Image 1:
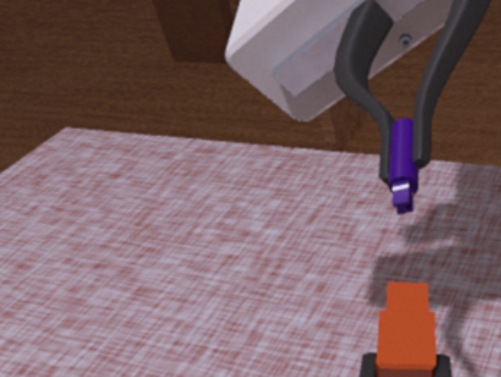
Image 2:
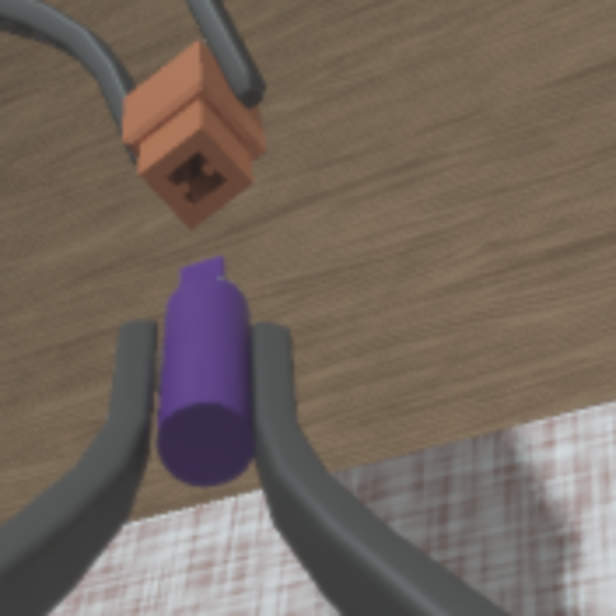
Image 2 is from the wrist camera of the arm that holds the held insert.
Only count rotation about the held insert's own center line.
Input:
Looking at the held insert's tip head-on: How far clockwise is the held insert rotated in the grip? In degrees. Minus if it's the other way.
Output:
21

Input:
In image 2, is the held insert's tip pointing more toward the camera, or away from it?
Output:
Away

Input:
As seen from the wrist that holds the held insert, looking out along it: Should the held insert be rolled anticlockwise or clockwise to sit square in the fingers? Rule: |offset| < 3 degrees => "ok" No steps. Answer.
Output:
Clockwise
